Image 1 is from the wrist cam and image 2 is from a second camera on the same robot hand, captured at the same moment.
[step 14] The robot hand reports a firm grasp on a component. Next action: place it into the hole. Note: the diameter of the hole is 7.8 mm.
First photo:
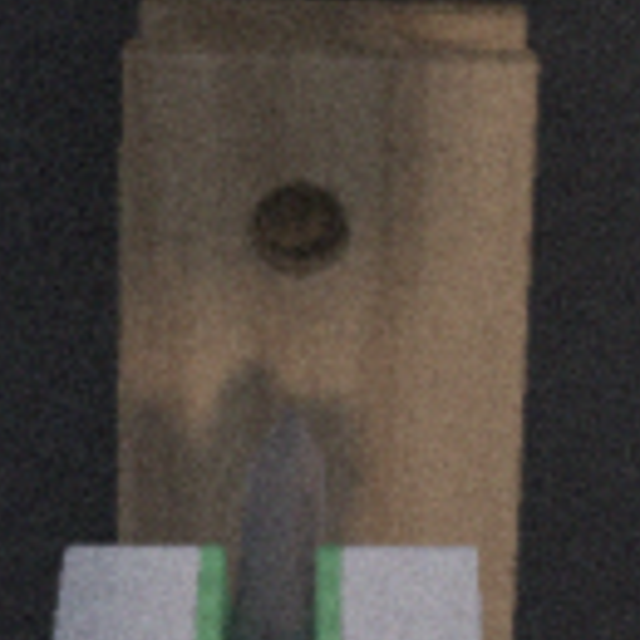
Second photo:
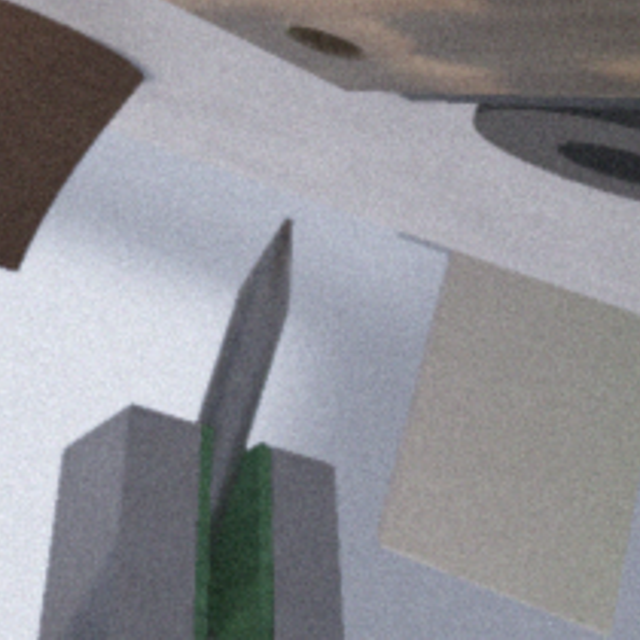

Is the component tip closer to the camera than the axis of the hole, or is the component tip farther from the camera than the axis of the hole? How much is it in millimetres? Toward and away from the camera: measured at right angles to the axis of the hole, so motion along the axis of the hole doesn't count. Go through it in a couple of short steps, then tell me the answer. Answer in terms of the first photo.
The first photo: tip at [291, 408], hole at [298, 233]
The second photo: tip at [289, 218], hole at [325, 43]
Let g be the gap along the axis, d the offset away from the first photo's camera, and s the offset to the right in the first photo
s ≈ 0.5 mm
In the first photo it looks 11.3 mm out along the axis: 0.43 g + 0.9 d = 11.3
In the second photo it looks 16.5 mm out along the axis: 0.97 g - 0.2 d - 0.14 s = 16.5
Solving: g = 17.9 mm, d = 4.0 mm
Answer: 4.0 mm farther
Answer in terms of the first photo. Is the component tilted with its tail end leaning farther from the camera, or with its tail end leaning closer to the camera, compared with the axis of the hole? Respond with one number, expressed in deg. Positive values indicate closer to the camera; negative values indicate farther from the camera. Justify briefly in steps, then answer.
Tip at [291, 408]
20 mm back along its center line: [276, 604]
If it were straight, that would be at [276, 604]
The difference has a component of 0.0 px closer to the camera
At about 16.38 px/mm, that's 0.0 / 16.38 = 0.0 mm
Its tail end leans asin(0.0 / 20) = 0° that way
Answer: 0
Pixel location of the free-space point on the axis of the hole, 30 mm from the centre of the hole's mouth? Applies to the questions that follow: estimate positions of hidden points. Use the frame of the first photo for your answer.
[279, 455]
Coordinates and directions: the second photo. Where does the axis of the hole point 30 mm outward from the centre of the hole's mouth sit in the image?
[228, 341]
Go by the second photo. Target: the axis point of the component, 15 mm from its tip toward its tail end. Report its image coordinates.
[236, 384]
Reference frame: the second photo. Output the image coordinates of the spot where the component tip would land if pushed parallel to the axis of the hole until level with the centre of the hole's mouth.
[346, 41]
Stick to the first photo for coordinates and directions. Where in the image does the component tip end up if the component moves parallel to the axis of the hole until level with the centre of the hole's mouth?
[301, 282]
